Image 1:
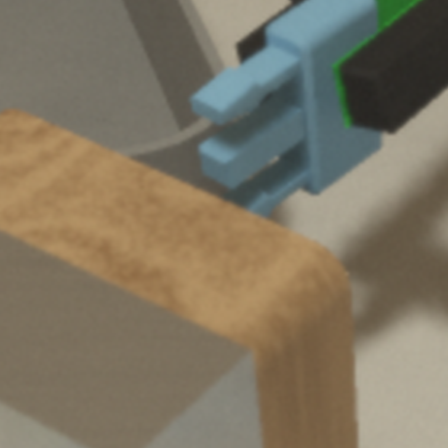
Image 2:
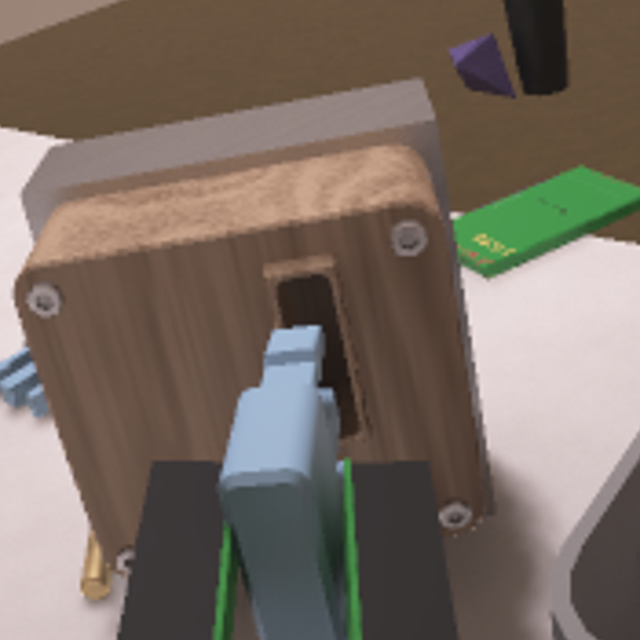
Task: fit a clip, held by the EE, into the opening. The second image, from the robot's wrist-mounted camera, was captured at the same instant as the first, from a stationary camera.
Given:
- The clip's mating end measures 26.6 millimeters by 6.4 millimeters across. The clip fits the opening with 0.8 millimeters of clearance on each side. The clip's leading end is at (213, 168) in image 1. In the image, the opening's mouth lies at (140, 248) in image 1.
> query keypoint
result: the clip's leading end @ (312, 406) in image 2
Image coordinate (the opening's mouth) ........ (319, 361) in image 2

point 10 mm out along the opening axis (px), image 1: (181, 214)
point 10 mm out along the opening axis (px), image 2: (320, 397)
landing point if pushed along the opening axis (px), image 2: (312, 339)

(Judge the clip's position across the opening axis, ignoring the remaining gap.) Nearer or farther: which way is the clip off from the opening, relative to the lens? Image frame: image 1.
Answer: Nearer

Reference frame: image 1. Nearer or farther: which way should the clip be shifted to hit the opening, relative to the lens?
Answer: Farther
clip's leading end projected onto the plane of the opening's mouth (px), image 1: (138, 228)
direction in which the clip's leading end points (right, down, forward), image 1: [-0.61, 0.60, -0.52]
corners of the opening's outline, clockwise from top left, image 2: (273, 281), (328, 272), (362, 435), (310, 443)
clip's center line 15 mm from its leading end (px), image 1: (277, 124)

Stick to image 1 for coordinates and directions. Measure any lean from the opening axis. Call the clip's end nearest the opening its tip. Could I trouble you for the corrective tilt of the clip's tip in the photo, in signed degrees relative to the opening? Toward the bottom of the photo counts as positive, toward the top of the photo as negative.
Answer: +3°

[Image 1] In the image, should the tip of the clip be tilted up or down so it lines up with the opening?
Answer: down
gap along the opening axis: 18.2 mm

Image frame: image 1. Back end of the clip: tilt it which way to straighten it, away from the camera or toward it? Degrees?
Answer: Away from the camera, 3°

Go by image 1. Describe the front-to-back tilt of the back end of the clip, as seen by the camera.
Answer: Leaning toward the camera

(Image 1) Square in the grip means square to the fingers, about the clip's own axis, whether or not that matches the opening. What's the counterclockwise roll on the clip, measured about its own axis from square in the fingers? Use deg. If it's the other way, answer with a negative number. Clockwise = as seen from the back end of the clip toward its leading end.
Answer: 10
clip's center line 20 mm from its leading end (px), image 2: (300, 498)

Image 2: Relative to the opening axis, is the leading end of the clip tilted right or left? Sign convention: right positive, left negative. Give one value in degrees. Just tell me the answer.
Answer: 4

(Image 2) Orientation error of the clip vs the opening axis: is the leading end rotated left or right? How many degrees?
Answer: 4° right
